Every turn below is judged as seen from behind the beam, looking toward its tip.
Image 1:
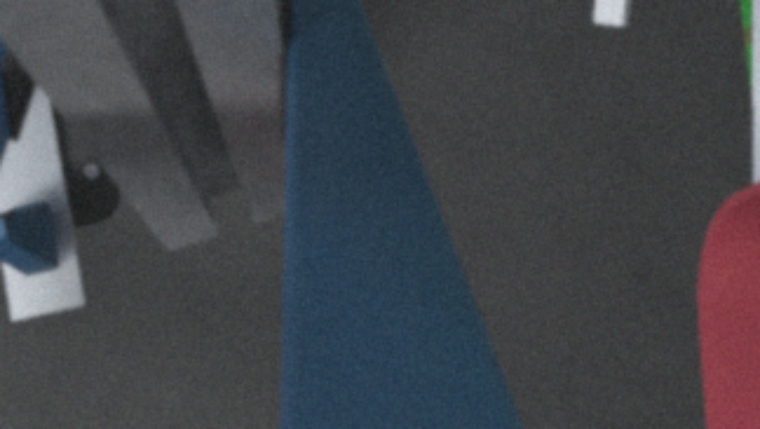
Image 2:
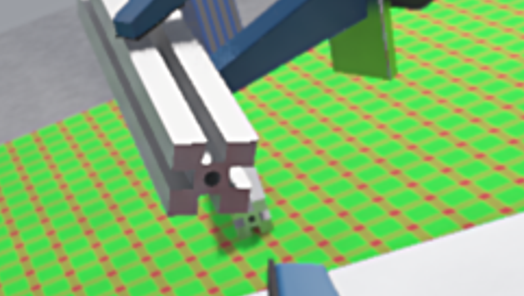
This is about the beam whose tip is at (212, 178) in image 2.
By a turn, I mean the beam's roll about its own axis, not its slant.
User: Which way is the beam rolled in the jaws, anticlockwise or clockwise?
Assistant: anticlockwise
